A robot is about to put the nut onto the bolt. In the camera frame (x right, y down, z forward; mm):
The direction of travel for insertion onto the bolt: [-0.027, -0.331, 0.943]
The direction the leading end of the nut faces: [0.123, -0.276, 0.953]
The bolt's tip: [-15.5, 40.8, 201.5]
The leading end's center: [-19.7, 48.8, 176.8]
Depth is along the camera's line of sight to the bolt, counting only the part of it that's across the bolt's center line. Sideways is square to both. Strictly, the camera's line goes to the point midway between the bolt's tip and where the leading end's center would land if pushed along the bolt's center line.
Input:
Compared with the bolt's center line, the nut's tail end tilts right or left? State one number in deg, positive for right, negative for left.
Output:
-9
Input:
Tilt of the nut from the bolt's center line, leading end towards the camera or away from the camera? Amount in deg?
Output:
away, 2 deg
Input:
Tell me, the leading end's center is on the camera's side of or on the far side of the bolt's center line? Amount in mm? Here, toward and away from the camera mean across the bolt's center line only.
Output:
0 mm
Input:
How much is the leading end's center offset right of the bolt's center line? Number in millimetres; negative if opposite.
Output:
-5
